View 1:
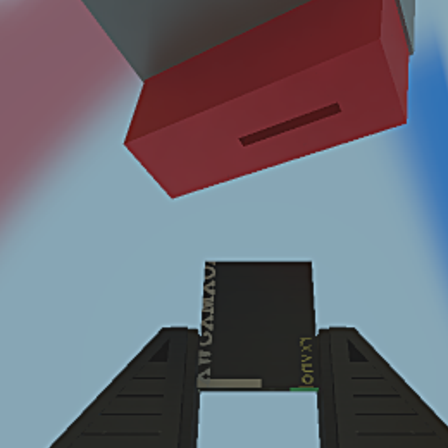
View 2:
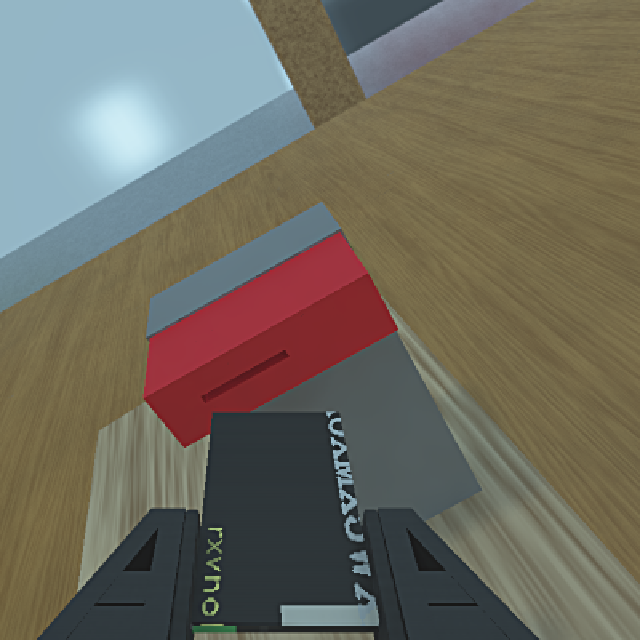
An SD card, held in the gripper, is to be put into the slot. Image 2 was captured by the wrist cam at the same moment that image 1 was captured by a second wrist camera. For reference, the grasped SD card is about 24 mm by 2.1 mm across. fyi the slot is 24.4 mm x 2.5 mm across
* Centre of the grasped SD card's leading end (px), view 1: [258, 263]
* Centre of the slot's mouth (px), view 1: [287, 125]
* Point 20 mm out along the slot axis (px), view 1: [276, 194]
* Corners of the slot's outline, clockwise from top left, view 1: [238, 138], [337, 102], [341, 111], [243, 146]
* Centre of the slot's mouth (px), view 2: [244, 376]
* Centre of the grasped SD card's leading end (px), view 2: [275, 415]
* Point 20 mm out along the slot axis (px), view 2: [255, 444]
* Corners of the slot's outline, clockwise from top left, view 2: [200, 396], [284, 349], [289, 356], [205, 403]
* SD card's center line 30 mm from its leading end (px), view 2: [284, 609]
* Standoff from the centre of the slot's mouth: 2.7 cm
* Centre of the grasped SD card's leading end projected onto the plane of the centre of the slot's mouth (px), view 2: [256, 326]
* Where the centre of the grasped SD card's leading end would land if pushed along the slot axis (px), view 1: [273, 174]
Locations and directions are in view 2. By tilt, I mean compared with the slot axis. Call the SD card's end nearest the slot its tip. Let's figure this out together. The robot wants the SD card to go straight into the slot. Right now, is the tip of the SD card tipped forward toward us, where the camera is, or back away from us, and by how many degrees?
Forward toward us, 3 degrees.
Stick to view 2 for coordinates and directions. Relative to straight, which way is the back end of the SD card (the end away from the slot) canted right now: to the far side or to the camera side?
Far side
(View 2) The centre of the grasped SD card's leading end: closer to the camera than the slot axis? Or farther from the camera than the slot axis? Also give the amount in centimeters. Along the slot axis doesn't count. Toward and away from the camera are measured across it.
Closer, 1.4 cm
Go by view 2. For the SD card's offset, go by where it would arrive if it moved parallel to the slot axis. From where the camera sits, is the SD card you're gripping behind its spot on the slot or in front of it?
In front
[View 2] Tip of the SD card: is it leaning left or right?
Right.
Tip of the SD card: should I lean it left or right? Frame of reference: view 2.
Left.
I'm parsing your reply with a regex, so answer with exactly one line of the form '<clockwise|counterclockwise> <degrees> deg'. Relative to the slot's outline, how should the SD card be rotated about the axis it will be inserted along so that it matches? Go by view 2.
counterclockwise 28 deg
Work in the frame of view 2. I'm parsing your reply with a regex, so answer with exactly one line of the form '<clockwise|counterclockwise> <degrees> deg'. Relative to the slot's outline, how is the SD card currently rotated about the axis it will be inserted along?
clockwise 28 deg
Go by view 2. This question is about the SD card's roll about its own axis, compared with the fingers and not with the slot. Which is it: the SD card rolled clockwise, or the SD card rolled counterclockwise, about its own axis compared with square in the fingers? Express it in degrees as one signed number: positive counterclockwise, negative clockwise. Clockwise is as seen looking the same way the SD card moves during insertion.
0
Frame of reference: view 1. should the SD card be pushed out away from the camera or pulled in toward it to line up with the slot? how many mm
pulled in toward the camera, 15 mm
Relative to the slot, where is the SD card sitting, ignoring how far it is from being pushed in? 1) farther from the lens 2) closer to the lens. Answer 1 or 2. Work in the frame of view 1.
1
